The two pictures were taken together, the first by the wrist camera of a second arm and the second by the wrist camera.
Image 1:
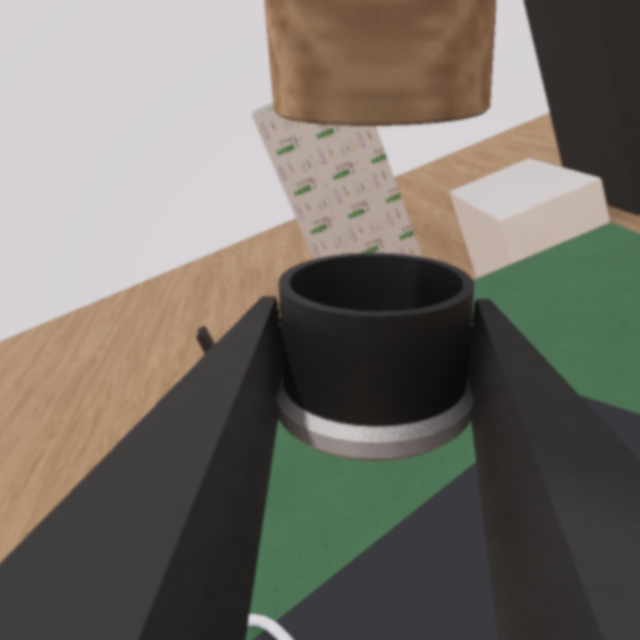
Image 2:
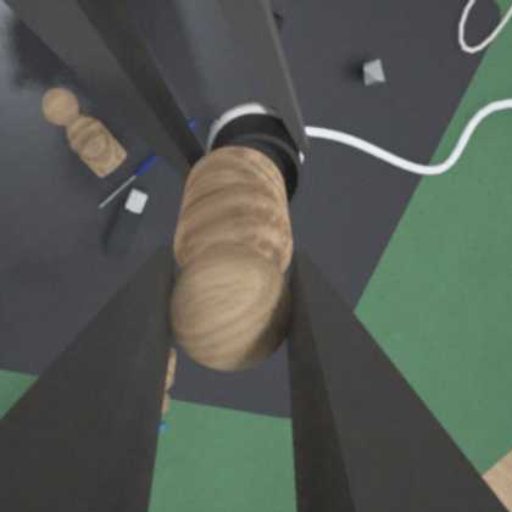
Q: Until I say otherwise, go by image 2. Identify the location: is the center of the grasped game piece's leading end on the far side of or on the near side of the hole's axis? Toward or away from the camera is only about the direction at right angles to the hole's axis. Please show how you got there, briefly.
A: Image 2: leading end at (235, 194), hole at (255, 180)
Image 1: leading end at (382, 110), hole at (376, 279)
Let g be the gap along the axis, d the offset away from image 2's camera, and s the offset to the right in image 2
s ≈ -5.8 mm
In image 2 it looks 3.5 mm out along the axis: 0.45 g + 0.89 d + 0.03 s = 3.5
In image 1 it looks 21.3 mm out along the axis: 0.95 g + 0.27 d + 0.16 s = 21.3
Solving: g = 26.0 mm, d = -9.0 mm
Final answer: near side
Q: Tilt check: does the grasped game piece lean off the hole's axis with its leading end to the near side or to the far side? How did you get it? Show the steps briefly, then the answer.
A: Leading end at (235, 194)
50 mm back along its center line: (231, 302)
If it were straight, that would be at (230, 312)
The difference has a component of 10.5 px to the near side
At about 3.87 px/mm, that's 10.5 / 3.87 = 2.7 mm
Its rear end leans asin(2.7 / 50) = 3° that way, so its leading end points to the far side
Final answer: far side
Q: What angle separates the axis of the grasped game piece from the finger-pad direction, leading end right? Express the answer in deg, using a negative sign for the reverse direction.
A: 0
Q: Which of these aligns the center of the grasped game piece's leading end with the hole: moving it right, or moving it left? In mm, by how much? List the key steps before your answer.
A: Leading end at (235, 194), hole at (255, 180)
Gap along the axis ≈ 26.0 mm
Pushed straight in, it lands at (236, 154)
Its miss has a component of 18.5 px left
Scale that way ≈ 3.18 px/mm
Offset = 18.5 / 3.18 = 5.8 mm
Final answer: right, 5.8 mm
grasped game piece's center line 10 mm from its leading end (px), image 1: (380, 21)
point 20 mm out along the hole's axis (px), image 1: (378, 148)
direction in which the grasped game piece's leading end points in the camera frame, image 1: [0.01, 0.88, 0.47]
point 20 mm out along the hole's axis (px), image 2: (255, 211)
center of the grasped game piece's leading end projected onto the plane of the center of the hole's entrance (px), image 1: (379, 303)
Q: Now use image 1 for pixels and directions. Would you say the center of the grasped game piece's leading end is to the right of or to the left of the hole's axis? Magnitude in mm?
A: right, 0.5 mm
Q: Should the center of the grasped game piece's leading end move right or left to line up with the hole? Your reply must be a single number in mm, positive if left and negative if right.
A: 0.5
